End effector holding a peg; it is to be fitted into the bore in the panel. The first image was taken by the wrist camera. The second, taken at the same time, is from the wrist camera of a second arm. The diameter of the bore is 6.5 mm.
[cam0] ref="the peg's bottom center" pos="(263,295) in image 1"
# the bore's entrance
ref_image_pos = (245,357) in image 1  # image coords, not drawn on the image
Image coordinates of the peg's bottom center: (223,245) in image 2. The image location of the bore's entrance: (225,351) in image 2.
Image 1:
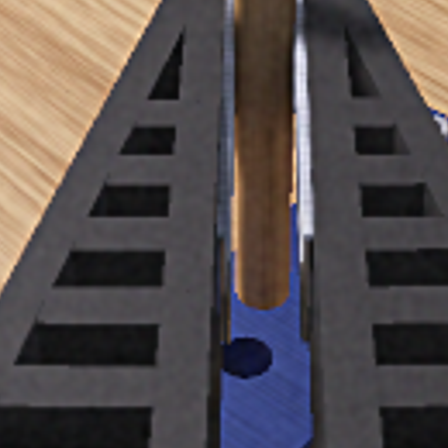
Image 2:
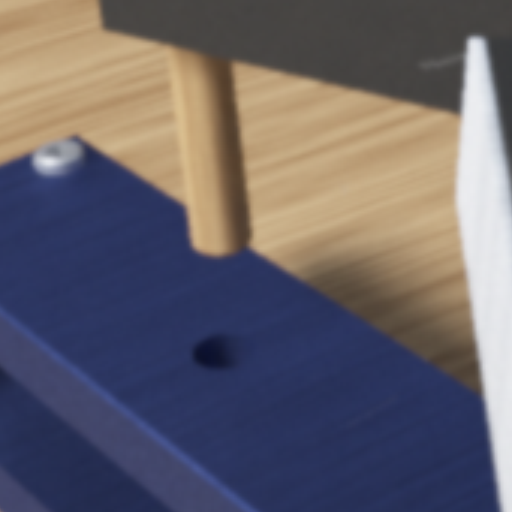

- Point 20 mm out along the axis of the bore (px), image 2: (203,171)
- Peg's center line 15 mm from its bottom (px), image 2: (206,106)
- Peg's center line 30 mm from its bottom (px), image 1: (264,79)
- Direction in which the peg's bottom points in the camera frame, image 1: [-0.02, 0.80, 0.60]
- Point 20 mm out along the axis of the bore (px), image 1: (243,233)
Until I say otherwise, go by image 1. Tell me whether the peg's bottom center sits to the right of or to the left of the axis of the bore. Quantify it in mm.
Right, 2 mm
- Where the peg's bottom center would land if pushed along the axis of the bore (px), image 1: (263,360)
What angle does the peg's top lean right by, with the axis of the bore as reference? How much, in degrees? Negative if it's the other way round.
0
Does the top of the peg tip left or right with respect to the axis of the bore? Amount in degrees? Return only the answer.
0°
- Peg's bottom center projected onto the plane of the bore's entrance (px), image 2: (234,339)
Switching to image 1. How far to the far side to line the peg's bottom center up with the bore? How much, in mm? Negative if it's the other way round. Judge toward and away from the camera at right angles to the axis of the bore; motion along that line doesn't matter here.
0
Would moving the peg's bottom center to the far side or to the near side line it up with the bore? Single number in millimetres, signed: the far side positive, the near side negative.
0
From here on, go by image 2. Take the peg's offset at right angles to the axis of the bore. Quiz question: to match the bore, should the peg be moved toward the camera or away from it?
Toward it
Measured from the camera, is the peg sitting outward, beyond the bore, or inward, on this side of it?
Outward
